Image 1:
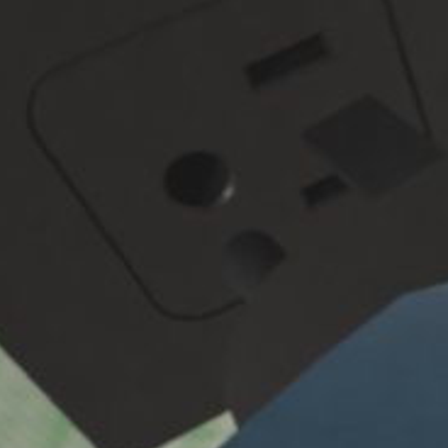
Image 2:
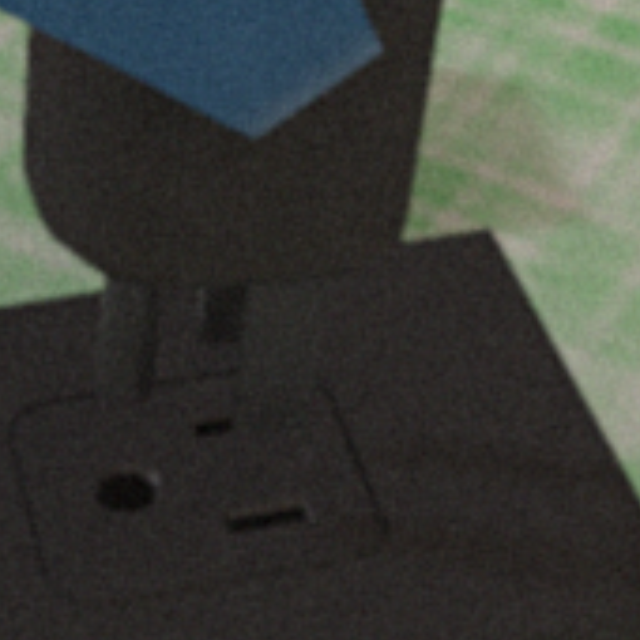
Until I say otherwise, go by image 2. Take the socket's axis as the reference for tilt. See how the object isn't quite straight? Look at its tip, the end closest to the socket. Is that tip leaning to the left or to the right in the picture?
Left

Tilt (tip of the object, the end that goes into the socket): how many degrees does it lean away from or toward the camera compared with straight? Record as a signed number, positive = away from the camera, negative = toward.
-4°
